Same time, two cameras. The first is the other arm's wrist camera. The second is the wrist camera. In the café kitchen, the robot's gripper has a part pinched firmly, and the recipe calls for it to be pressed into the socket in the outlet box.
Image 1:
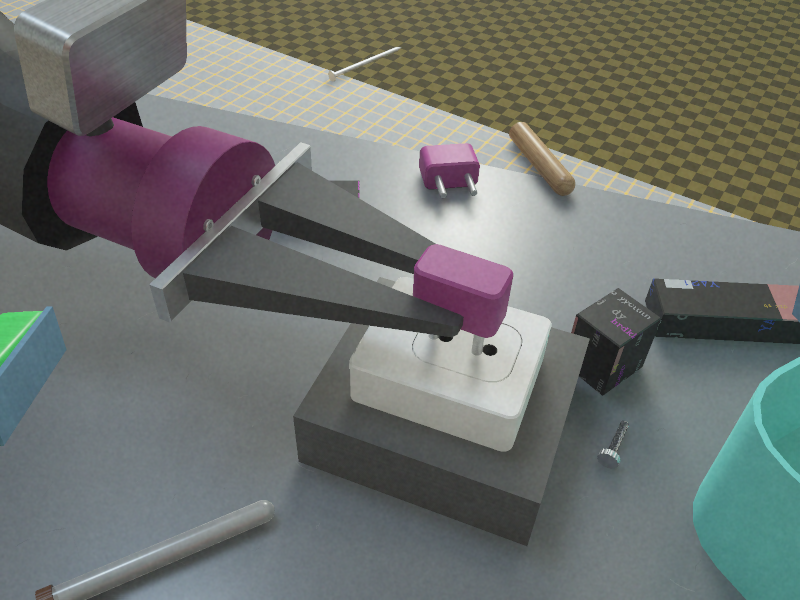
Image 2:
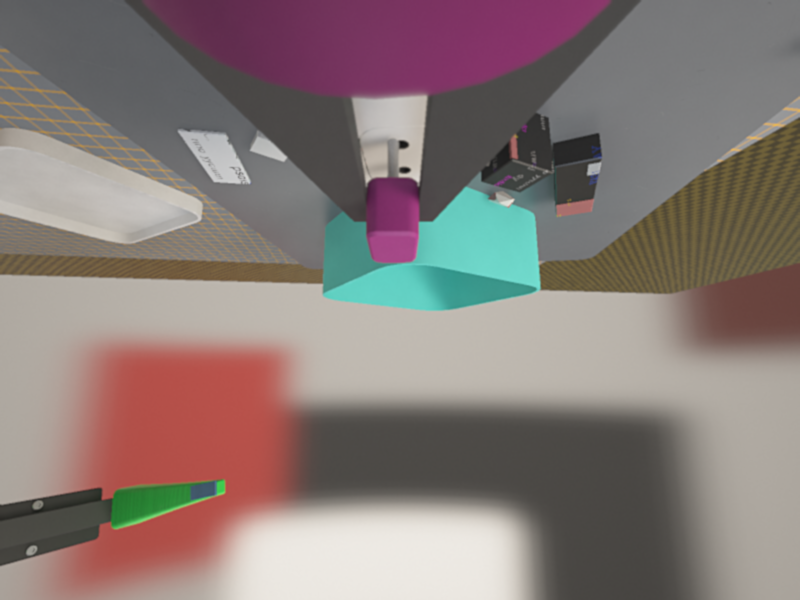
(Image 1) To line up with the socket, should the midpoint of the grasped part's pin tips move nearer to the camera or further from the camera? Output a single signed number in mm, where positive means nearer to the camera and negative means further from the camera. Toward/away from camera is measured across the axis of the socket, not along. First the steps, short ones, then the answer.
Image 1: tip at (454, 344), socket at (467, 343)
Image 2: tip at (393, 155), socket at (403, 158)
Let g be the gap along the axis, d the offset away from image 1's camera, and s the offset to the right in image 1
s ≈ -5.0 mm
In image 1 it looks -1.2 mm out along the axis: 0.68 g + 0.74 d + 0.01 s = -1.2
In image 2 it looks -1.2 mm out along the axis: 0.85 g - 0.15 d + 0.51 s = -1.2
Solving: g = 1.1 mm, d = -2.6 mm
So: -2.6
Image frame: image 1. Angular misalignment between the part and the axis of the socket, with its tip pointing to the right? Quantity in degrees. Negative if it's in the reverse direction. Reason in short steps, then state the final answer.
Tip at (454, 344)
30 mm back along its center line: (461, 291)
If it were straight, that would be at (461, 291)
The difference has a component of 0.0 px to the right
At about 2.66 px/mm, that's 0.0 / 2.66 = 0.0 mm
Its back end leans asin(0.0 / 30) = 0° that way
So: 0
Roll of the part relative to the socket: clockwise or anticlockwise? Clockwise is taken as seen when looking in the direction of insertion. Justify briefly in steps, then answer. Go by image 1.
Across its tip, its midline runs from (428, 334) to (481, 354)
Matched to the socket, that would run from (428, 336) to (482, 352)
So it's rolled about 4° clockwise
So: Clockwise
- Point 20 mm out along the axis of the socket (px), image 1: (472, 308)
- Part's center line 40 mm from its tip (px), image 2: (393, 247)
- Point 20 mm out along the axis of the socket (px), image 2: (403, 201)
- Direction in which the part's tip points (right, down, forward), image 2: [0.00, -0.98, 0.19]
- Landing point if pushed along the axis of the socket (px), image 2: (393, 152)
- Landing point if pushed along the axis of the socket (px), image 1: (454, 346)
